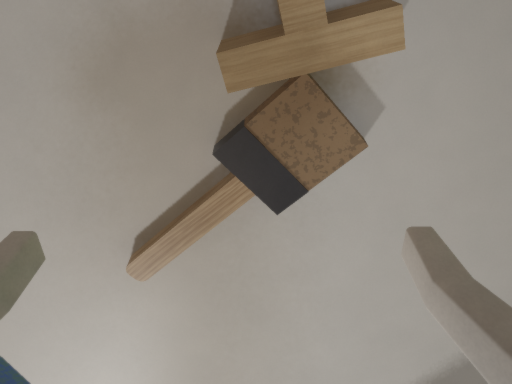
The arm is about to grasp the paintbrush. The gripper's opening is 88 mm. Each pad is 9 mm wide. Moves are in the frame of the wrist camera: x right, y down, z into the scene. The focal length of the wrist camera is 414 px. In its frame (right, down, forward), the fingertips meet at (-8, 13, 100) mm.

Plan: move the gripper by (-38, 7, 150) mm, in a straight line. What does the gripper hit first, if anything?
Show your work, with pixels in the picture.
Path of the gripper's tip: (221, 244) to (179, 225)
Height above the table: 155 mm to 29 mm
Nothing is in the way.
Answer: Nothing

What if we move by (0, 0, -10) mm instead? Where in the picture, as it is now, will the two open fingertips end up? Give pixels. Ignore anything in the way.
(17, 252) and (420, 248)
